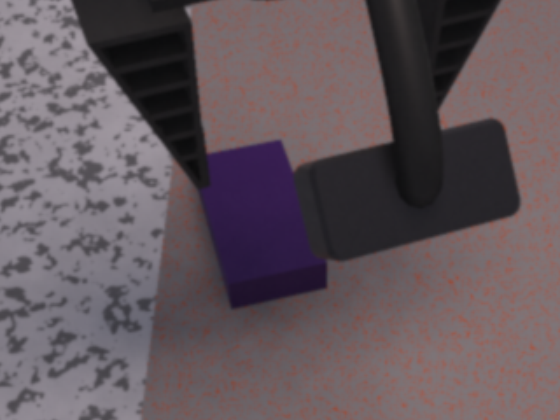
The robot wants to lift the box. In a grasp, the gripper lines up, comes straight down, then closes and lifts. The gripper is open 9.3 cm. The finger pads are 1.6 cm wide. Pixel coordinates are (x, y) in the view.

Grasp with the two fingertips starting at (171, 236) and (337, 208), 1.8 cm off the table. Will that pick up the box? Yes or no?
Yes
